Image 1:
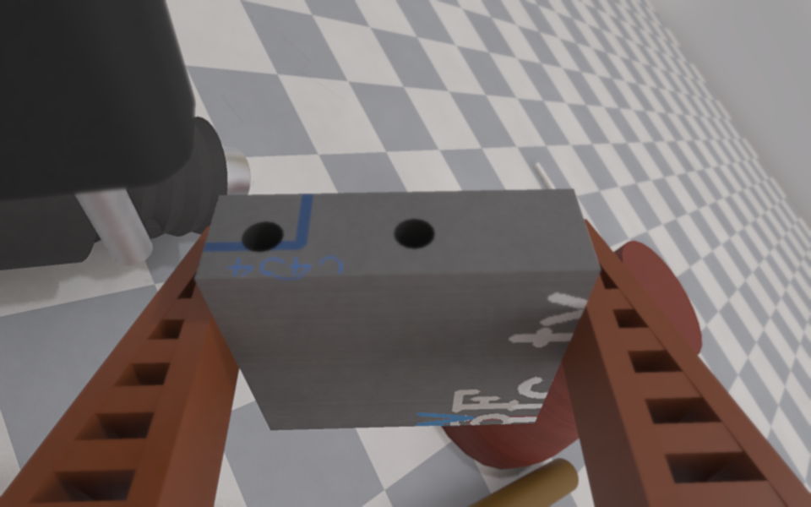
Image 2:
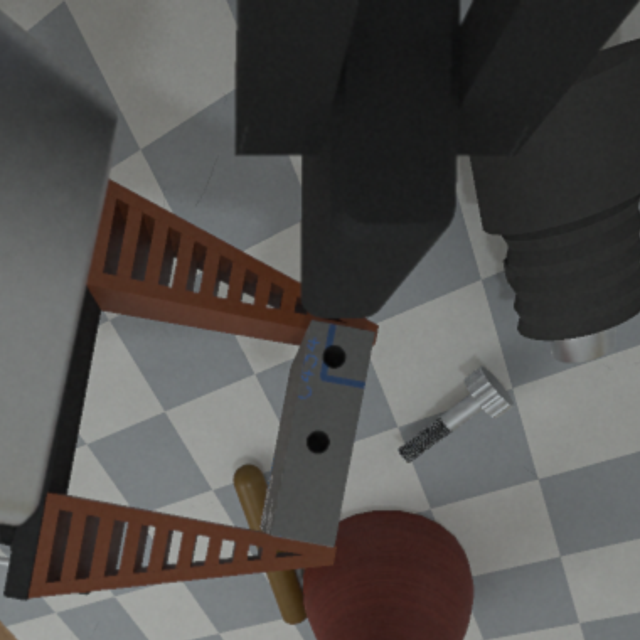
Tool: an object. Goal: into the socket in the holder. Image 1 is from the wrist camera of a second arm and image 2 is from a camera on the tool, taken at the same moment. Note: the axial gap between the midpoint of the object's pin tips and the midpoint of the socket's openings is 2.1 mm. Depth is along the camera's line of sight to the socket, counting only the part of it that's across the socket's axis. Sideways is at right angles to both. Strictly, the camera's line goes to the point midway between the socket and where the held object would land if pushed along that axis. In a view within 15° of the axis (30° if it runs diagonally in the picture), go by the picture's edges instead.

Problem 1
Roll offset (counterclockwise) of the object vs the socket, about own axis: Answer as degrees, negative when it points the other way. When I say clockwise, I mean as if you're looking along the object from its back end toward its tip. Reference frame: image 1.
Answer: 11

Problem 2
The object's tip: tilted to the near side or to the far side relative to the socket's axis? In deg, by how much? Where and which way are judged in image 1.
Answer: Far side, 2 degrees

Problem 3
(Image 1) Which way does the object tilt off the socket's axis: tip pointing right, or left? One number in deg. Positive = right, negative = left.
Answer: -2
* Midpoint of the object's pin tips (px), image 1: (45, 265)
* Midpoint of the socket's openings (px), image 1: (338, 235)
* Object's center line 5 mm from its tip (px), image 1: (23, 235)
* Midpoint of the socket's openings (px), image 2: (326, 399)
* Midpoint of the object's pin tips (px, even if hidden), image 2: (330, 242)
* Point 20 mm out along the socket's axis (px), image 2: (343, 380)
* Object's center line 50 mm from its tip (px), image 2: (385, 98)
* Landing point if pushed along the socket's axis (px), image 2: (328, 246)
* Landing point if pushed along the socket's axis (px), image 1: (55, 276)

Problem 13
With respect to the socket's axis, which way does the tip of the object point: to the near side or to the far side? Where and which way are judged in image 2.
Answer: Far side
